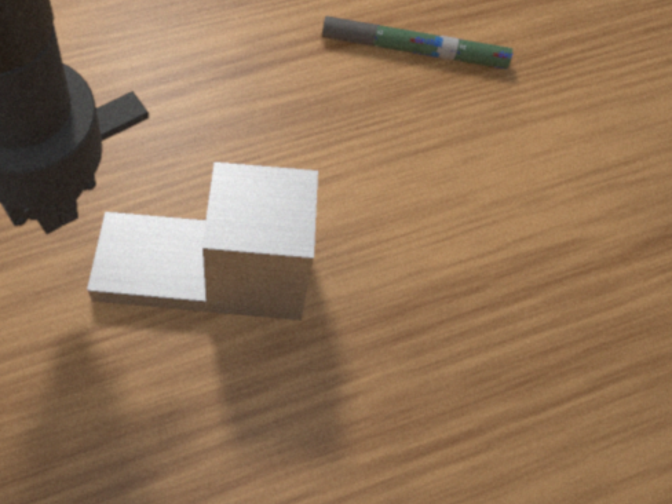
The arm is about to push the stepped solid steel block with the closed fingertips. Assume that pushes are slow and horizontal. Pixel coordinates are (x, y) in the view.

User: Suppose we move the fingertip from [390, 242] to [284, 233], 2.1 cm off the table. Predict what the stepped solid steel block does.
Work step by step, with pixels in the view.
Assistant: In the view, it goes mostly left.
The center of mass is at [237, 247]. Projected to the push's height, it's at [237, 257].
The push's line passes above the center of mass.
Pushing left, above the center of mass, turns it counterclockwise.
Answer: It slides, and turns counterclockwise by about 10° (seen from above).
